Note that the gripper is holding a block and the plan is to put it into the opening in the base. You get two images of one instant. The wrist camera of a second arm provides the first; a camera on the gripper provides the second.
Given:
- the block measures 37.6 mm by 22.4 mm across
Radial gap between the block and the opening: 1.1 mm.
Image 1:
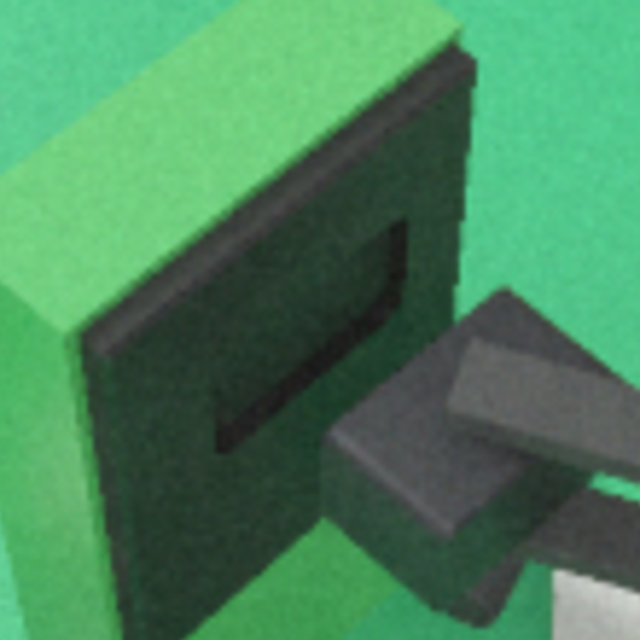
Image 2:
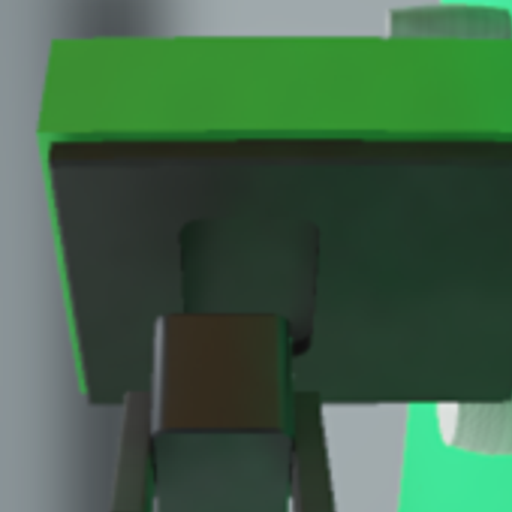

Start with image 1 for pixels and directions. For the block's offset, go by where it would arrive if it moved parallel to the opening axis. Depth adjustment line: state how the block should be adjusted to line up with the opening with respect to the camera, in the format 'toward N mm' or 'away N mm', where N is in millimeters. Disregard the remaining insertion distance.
away 4 mm
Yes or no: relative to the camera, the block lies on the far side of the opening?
No
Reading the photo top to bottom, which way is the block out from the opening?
Toward the top
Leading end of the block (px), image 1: (411,398)
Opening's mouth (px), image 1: (312,337)
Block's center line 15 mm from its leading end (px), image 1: (489,462)
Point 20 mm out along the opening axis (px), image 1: (412,418)
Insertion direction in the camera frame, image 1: [-0.72, -0.61, 0.33]
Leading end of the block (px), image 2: (222,378)
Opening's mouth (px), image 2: (249,292)
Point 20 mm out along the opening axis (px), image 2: (250,380)
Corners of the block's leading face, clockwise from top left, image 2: (158,313), (287,313), (279,434), (166,434)
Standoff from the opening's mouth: 20 mm
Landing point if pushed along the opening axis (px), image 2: (222,292)
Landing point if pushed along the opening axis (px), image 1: (312,317)
